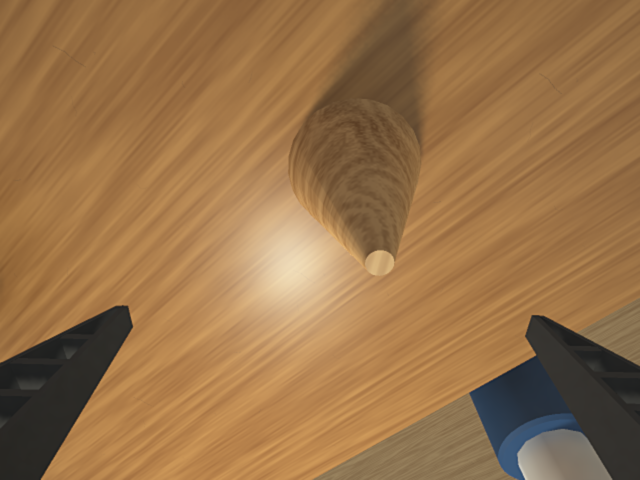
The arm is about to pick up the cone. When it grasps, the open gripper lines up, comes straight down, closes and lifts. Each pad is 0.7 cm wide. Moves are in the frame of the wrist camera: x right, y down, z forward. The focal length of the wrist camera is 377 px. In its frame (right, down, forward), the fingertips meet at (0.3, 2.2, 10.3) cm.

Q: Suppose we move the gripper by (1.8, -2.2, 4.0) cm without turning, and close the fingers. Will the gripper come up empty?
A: No
